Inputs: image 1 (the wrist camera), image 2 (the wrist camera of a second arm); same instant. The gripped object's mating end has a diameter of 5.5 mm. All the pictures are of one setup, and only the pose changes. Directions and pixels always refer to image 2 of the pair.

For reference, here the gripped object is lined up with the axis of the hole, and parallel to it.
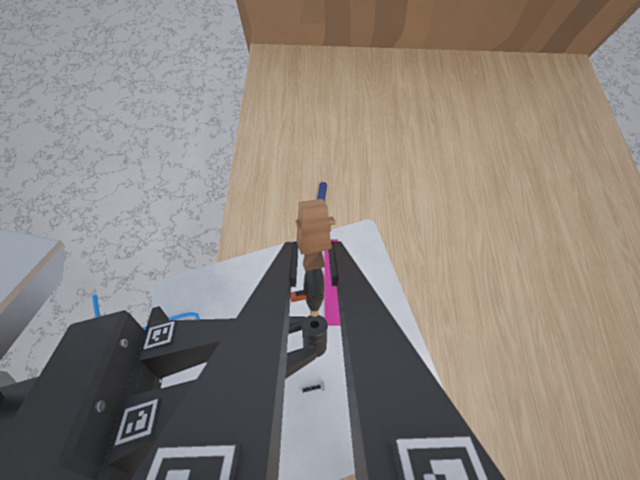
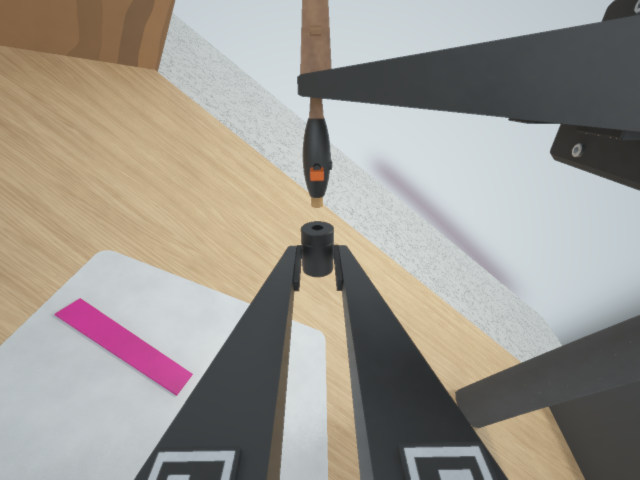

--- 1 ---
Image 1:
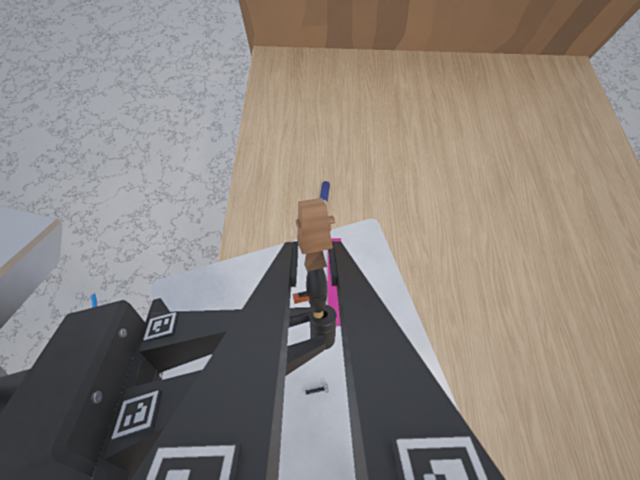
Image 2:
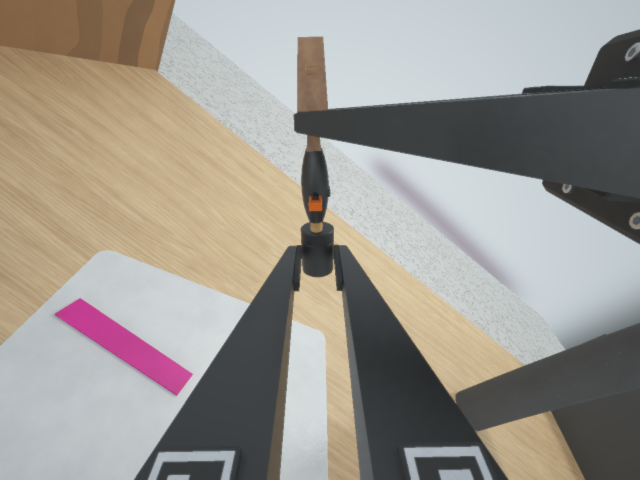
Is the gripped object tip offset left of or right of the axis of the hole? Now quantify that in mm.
Left, 0.5 mm
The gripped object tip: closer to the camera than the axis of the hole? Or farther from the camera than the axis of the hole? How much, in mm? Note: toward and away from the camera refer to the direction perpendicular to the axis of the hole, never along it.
Closer, 2.9 mm
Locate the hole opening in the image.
(317, 227)

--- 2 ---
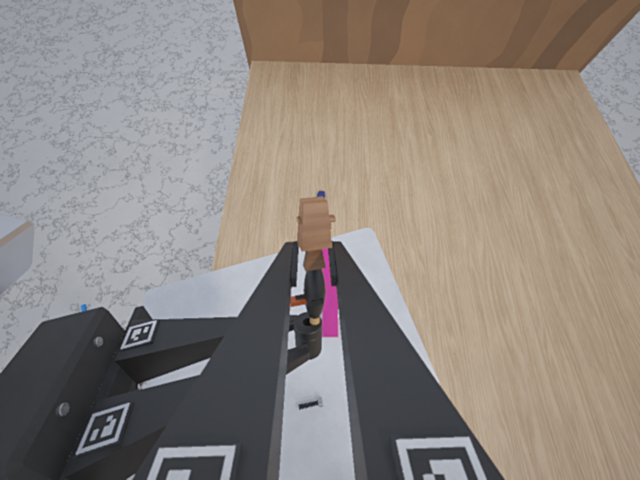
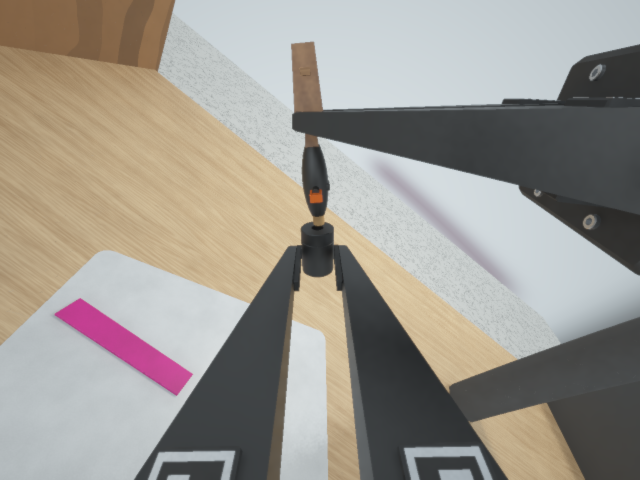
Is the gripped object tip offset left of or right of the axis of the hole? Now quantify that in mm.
Right, 0.8 mm
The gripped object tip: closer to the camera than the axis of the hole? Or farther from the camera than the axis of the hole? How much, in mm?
Farther, 3.9 mm
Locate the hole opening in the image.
(317, 227)
